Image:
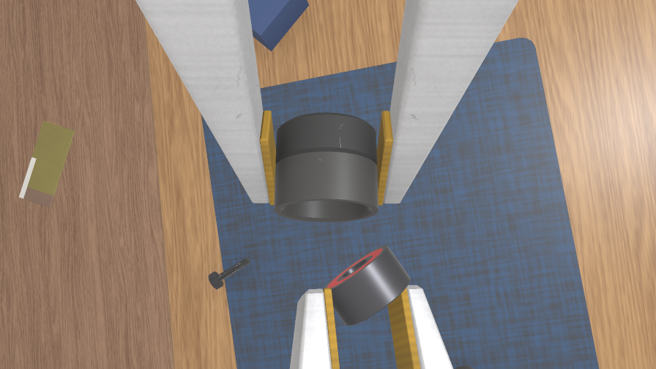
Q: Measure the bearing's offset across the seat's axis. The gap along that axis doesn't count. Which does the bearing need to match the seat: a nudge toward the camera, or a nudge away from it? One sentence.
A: It needs a nudge toward the camera.
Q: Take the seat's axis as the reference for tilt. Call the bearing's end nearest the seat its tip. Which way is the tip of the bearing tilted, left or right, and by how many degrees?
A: Left, 35 degrees
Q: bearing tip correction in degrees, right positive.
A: 35
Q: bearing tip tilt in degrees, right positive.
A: -35
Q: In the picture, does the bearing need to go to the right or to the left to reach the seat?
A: It needs to go to the left.
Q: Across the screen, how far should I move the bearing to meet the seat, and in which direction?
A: 8 mm to the left
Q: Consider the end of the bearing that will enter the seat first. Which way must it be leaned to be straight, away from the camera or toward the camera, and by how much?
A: Away from the camera, 14°
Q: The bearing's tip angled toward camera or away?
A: toward
